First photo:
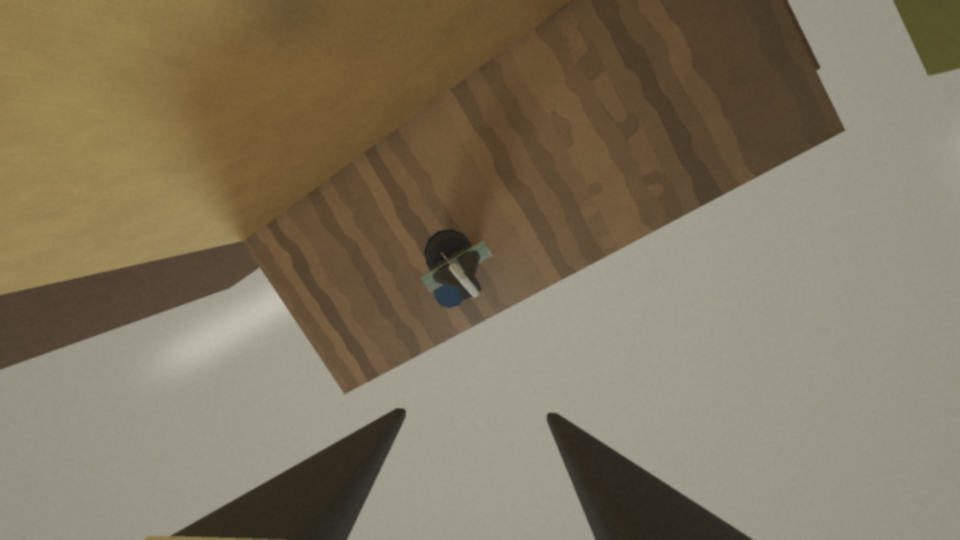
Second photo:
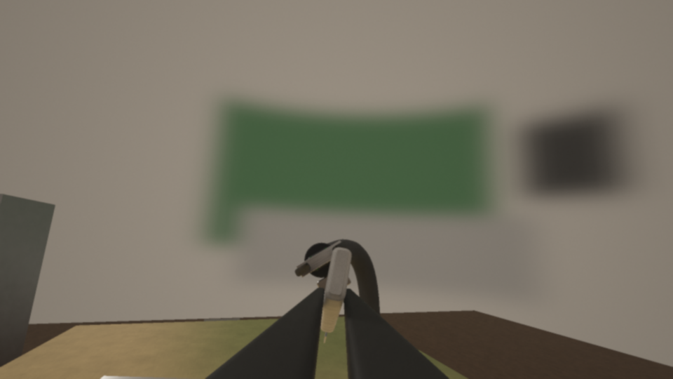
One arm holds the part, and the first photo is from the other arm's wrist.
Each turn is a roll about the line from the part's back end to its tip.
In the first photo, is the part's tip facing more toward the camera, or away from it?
toward

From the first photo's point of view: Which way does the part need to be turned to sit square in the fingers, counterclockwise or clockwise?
clockwise
